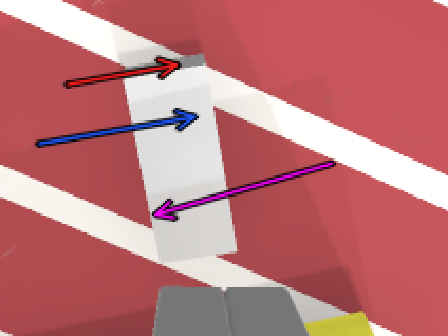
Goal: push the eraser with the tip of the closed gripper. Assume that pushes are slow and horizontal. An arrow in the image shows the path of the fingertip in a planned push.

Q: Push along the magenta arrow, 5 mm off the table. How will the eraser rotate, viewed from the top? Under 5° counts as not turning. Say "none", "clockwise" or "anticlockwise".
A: clockwise
